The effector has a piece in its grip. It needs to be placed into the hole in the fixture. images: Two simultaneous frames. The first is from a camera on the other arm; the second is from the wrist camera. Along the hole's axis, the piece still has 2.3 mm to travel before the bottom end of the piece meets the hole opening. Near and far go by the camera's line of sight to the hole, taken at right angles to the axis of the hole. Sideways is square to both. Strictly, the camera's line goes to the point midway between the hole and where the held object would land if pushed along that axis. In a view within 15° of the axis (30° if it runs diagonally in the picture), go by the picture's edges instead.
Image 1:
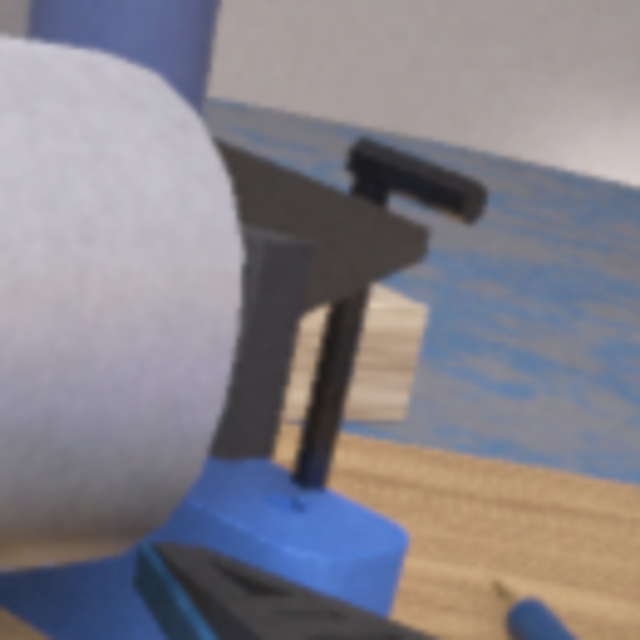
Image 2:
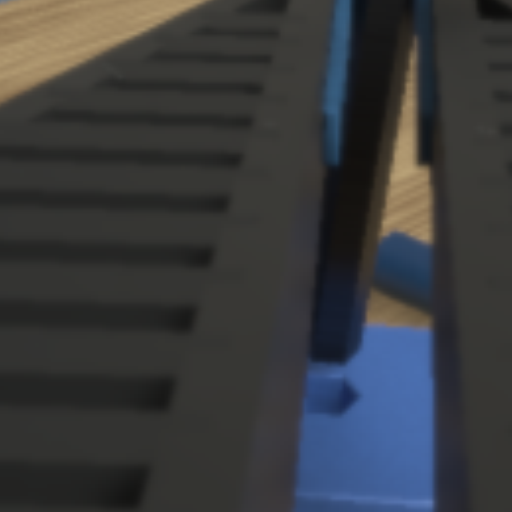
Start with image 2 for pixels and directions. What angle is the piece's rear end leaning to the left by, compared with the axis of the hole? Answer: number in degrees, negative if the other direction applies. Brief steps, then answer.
Tip at (328, 348)
30 mm back along its center line: (374, 63)
If it were straight, that would be at (351, 48)
The difference has a component of 24.5 px to the right
At about 12.03 px/mm, that's 24.5 / 12.03 = 2.0 mm
Its rear end leans asin(2.0 / 30) = 4° that way, so its tip points to the left
Answer: -4

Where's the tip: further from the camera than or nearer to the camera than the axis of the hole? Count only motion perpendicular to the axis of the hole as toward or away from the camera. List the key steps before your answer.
Image 2: tip at (328, 348), hole at (323, 392)
Image 1: tip at (308, 484), hole at (287, 503)
Let g be the gap along the axis, d the offset away from image 2's camera, and s the offset to the right in image 2
s ≈ 0.2 mm
In image 2 it looks 3.9 mm out along the axis: 0.81 g + 0.59 d = 3.9
In image 1 it looks 2.2 mm across the axis (right is positive): 0.6 d + 0.8 s = 2.2
Solving: g = 2.3 mm, d = 3.4 mm
Answer: Further

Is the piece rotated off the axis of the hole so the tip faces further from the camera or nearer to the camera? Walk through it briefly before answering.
If it were straight, the piece would be seen about 55° from end-on
It's seen about 51° from end-on
Its rear end leans 55 - 51 = 4° nearer to the camera, so its tip points further from the camera
Answer: Further
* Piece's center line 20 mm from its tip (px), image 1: (339, 346)
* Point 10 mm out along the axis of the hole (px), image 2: (330, 297)
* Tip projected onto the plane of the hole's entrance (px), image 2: (327, 369)
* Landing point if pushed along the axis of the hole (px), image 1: (304, 500)

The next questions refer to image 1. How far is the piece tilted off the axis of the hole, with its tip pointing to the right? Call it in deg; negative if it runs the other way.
0

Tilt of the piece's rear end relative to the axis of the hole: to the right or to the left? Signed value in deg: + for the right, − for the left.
0

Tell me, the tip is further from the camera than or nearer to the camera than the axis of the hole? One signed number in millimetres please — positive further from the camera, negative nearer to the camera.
2.7

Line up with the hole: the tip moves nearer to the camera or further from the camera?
Nearer
